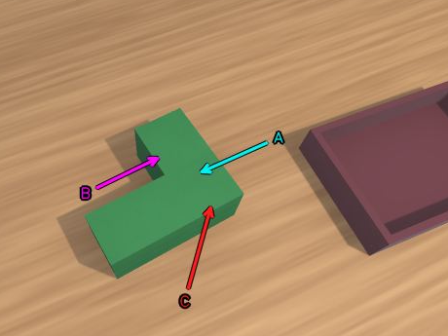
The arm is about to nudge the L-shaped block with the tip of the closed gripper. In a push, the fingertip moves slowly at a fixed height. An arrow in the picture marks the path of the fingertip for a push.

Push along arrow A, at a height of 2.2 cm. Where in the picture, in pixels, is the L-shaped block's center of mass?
(167, 195)

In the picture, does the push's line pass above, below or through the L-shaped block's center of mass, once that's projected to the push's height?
Through it

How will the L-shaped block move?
It slides along with almost no turn.
